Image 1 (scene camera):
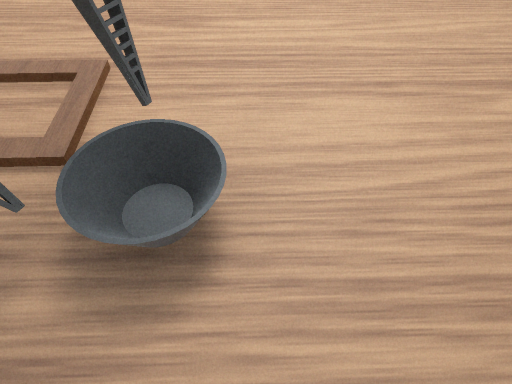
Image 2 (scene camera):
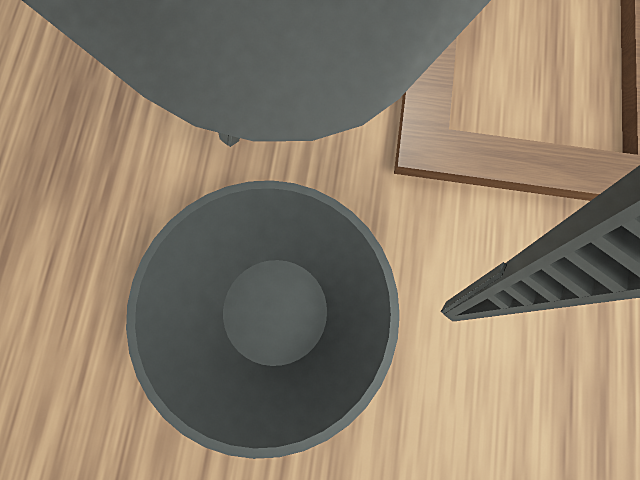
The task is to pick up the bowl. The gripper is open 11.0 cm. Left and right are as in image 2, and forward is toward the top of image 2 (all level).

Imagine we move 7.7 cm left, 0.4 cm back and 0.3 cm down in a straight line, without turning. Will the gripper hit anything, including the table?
Yes
